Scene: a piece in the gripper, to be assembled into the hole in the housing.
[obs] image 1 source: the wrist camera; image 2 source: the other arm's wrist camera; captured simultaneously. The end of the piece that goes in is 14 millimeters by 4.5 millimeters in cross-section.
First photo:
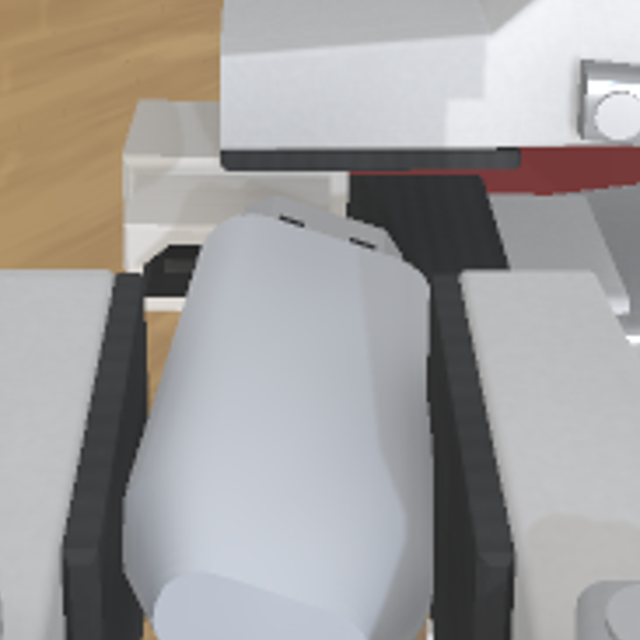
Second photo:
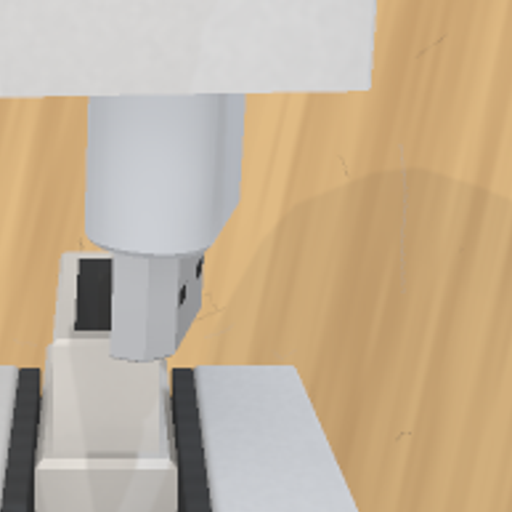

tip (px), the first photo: [323, 233]
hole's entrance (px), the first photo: [226, 272]
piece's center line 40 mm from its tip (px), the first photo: [276, 537]
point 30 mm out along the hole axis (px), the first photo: [196, 498]
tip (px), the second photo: [161, 328]
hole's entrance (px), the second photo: [106, 292]
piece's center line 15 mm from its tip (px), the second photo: [169, 146]
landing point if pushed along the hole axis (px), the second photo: [160, 337]
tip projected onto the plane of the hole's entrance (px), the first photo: [323, 229]

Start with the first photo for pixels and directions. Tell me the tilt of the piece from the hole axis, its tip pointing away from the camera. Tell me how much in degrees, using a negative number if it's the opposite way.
+2

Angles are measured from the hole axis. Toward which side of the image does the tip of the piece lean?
Right

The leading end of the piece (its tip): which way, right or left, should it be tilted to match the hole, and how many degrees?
Left, 4°

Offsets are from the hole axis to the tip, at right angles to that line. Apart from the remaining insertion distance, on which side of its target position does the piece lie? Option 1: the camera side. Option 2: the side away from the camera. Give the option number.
1

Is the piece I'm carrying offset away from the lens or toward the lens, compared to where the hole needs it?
It's offset toward the lens.

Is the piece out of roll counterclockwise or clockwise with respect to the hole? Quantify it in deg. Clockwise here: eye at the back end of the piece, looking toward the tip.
clockwise, 16 degrees

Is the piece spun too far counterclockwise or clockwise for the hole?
Clockwise

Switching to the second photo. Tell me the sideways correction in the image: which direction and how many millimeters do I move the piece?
Left, 4.6 mm

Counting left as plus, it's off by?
-4.6 mm

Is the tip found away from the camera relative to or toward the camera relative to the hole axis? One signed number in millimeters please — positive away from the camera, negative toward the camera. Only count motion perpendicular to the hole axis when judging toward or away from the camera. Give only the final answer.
-8.3
